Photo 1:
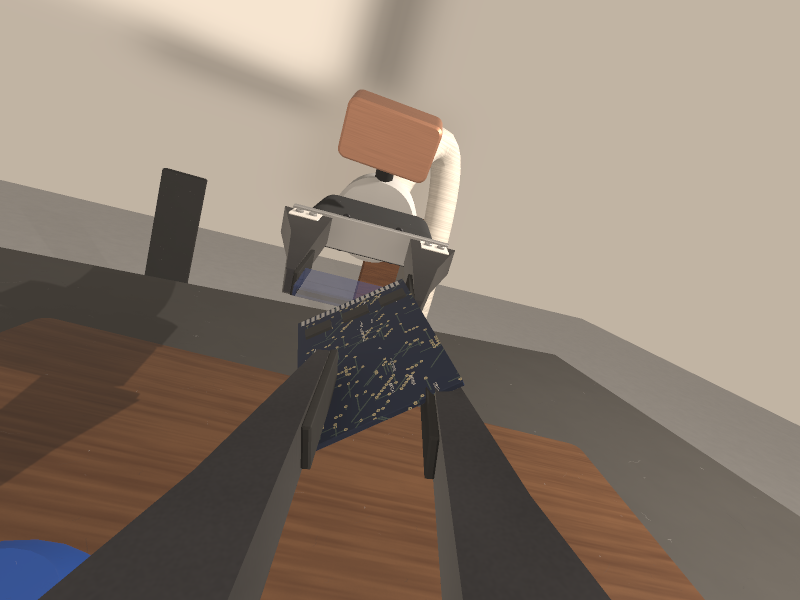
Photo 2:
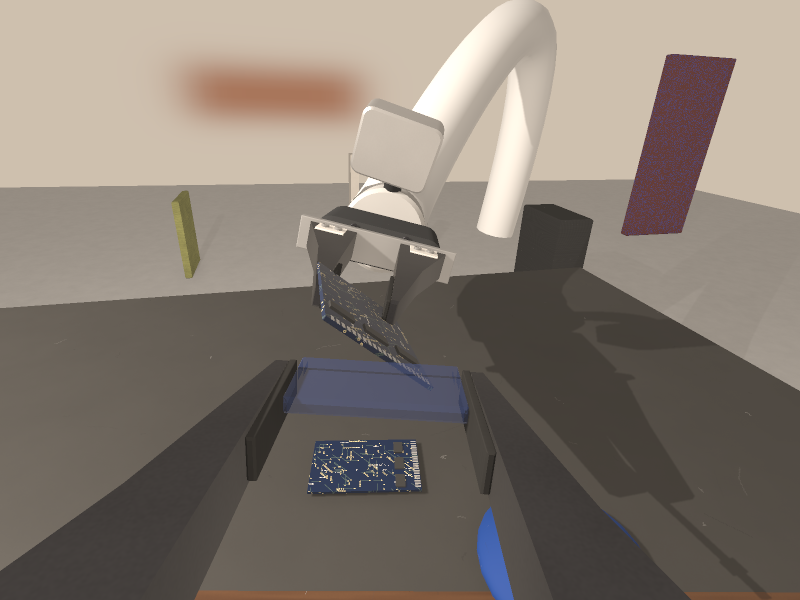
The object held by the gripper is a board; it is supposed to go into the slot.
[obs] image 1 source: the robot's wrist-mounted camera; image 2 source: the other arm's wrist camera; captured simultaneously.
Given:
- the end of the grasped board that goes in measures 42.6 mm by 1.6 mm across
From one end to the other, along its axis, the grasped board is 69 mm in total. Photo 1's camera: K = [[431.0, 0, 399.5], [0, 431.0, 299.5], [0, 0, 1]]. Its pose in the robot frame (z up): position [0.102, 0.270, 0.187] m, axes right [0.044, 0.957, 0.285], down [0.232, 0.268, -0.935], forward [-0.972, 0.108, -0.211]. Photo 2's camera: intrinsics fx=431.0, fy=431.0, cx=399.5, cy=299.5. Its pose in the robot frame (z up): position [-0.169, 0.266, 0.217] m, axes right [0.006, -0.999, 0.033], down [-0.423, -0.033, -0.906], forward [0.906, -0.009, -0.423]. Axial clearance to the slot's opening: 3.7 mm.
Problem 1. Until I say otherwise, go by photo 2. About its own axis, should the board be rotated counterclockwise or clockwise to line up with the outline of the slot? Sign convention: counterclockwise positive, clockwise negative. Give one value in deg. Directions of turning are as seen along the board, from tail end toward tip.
-36

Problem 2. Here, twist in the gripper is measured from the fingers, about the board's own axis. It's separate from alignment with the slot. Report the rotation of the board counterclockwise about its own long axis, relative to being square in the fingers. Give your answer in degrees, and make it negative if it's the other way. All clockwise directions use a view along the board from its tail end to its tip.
25

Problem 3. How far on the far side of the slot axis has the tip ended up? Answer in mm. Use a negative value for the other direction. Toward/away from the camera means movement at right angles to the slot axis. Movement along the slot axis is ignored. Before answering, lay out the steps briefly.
Photo 2: tip at (381, 355), slot at (380, 368)
Photo 1: tip at (351, 302), slot at (350, 304)
Let g be the gap along the axis, d the offset away from photo 2's camera, and s the offset to the right in photo 2
s ≈ -0.1 mm
In photo 2 it looks 3.8 mm out along the axis: 0.45 g - 0.89 d = 3.8
In photo 1 it looks -0.8 mm out along the axis: 0.38 g + 0.92 d + 0.06 s = -0.8
Solving: g = 3.7 mm, d = -2.4 mm
=> -2.4

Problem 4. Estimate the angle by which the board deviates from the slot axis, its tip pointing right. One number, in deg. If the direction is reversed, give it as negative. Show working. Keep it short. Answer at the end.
Tip at (381, 355)
50 mm back along its center line: (361, 303)
If it were straight, that would be at (386, 304)
The difference has a component of 24.7 px left
At about 2.42 px/mm, that's 24.7 / 2.42 = 10.2 mm
Its tail end leans asin(10.2 / 50) = 12° that way, so its tip points right
=> 12
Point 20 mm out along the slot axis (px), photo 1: (344, 325)
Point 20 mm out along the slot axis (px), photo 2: (382, 341)
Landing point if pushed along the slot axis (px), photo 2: (380, 361)
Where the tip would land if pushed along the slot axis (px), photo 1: (352, 298)

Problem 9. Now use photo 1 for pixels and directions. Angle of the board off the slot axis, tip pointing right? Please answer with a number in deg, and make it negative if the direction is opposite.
-12
